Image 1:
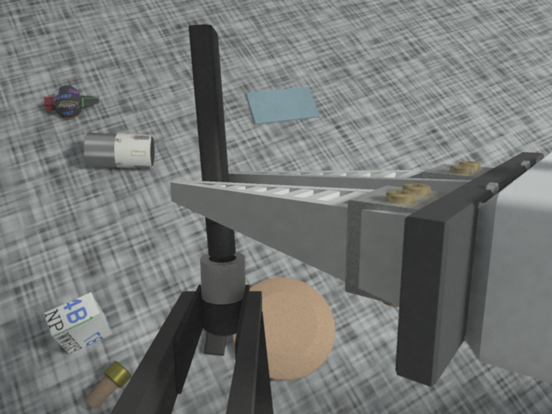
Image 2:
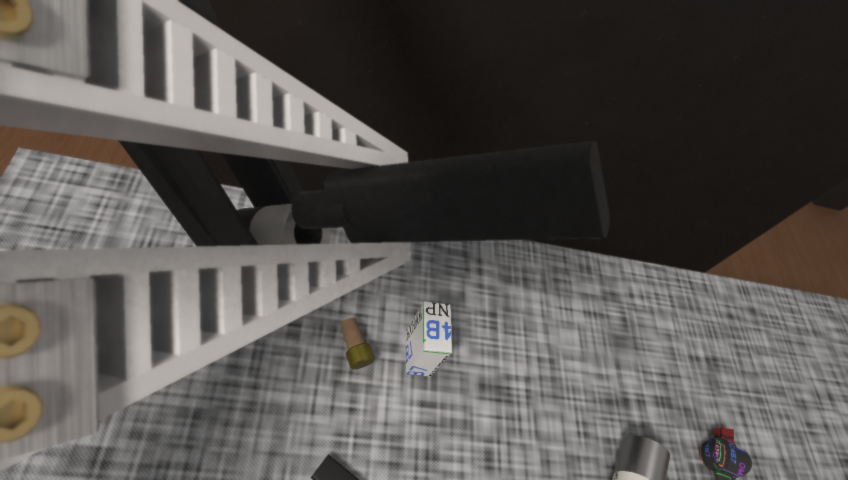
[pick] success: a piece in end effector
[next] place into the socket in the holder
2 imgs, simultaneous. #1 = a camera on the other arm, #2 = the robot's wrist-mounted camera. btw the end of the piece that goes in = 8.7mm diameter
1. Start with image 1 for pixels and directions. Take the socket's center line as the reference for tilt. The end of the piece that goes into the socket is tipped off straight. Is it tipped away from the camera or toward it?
toward

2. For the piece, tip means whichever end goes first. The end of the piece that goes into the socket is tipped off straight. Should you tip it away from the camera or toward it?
away

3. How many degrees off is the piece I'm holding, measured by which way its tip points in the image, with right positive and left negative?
3°

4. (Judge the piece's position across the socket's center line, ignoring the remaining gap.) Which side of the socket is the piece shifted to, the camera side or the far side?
The camera side, 6.9 mm.

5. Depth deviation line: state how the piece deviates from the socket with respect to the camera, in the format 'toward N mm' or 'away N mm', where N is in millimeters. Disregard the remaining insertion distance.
toward 6.9 mm
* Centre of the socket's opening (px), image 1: (222, 258)
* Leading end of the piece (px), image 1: (222, 253)
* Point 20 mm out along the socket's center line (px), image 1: (220, 198)
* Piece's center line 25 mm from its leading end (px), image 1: (215, 174)
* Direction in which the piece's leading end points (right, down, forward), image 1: [0.06, 0.98, 0.19]
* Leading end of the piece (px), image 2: (304, 210)
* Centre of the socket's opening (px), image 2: (308, 232)
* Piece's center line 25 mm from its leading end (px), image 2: (393, 204)
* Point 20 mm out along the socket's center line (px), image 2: (371, 230)
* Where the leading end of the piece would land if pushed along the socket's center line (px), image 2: (293, 211)
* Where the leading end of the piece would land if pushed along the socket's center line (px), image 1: (222, 265)
